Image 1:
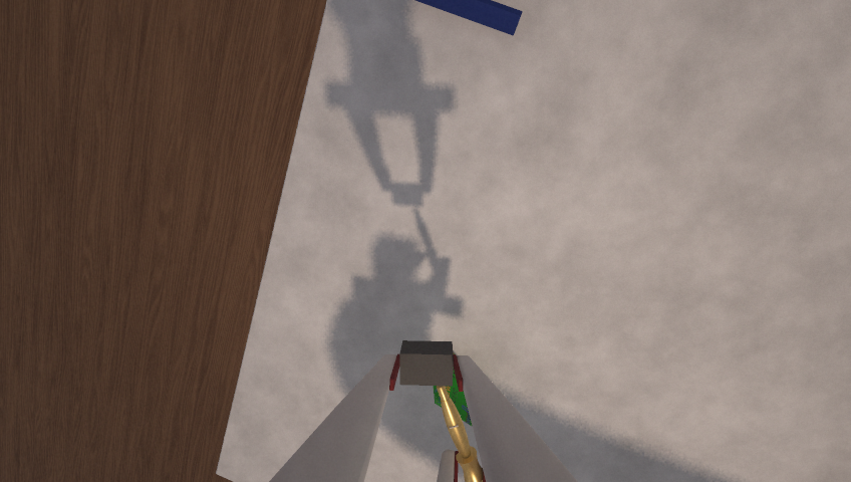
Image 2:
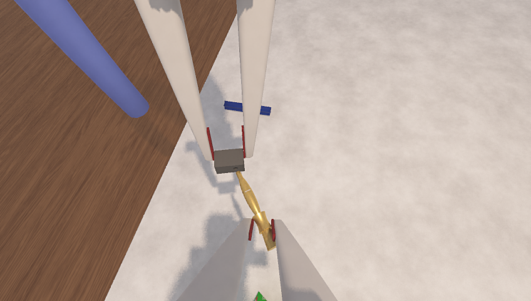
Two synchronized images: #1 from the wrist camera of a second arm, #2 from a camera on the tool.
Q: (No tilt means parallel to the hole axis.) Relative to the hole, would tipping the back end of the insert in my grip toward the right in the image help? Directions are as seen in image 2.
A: No

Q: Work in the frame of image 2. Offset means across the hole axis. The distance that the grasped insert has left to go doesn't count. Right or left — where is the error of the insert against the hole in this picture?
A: Right

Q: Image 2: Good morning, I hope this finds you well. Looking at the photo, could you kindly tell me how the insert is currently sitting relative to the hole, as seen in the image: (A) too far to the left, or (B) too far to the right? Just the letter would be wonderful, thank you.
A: B
